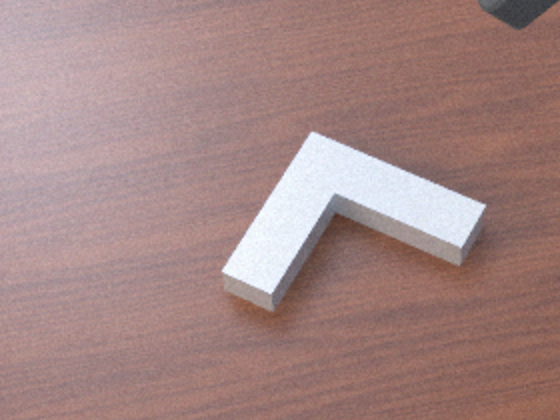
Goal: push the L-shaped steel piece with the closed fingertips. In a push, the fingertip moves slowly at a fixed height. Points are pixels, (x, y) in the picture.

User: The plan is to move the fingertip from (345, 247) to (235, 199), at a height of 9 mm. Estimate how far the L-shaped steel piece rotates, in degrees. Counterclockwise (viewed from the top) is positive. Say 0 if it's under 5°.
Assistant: -28
